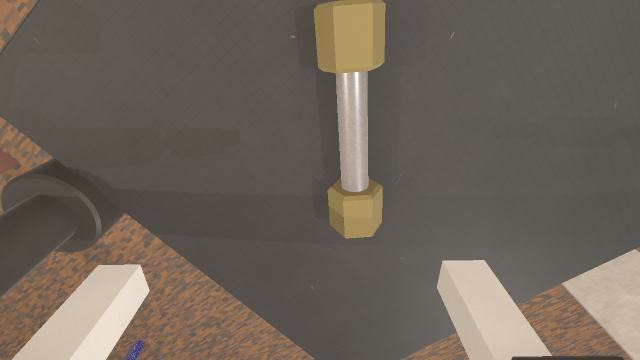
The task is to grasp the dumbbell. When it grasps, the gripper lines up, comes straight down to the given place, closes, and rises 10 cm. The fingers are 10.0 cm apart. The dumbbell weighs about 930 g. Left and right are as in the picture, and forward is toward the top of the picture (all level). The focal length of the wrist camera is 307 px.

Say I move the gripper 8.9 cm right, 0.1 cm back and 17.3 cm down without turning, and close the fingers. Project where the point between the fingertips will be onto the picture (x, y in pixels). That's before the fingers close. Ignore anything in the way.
(412, 126)

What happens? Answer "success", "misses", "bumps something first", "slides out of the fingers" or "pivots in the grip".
bumps something first

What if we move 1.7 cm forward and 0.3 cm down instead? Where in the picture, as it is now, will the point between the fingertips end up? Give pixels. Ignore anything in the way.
(291, 226)

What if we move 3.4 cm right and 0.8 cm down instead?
(387, 256)
